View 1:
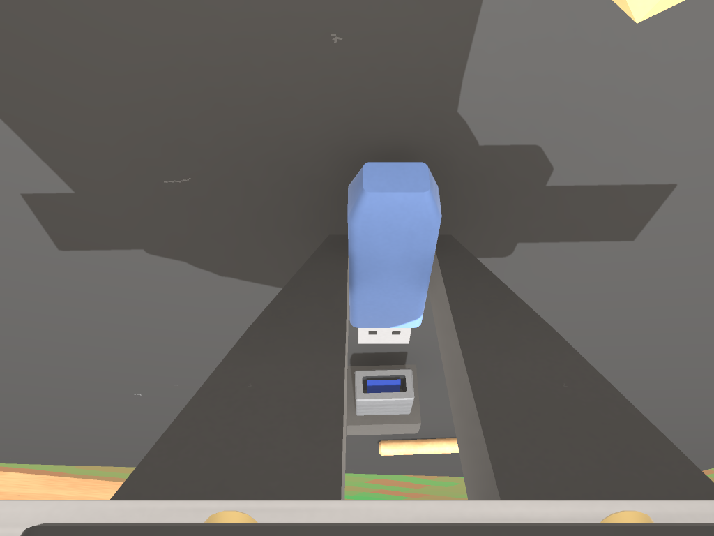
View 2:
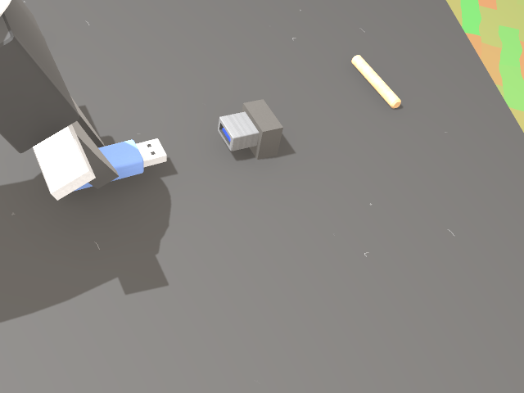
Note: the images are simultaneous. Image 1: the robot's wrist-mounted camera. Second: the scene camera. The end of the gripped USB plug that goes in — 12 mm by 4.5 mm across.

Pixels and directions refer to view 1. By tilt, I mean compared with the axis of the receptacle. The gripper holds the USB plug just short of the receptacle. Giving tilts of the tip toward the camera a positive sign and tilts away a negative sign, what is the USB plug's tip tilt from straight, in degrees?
+4°
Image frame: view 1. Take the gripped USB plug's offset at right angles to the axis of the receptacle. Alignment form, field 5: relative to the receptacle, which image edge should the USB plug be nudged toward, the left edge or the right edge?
Right edge
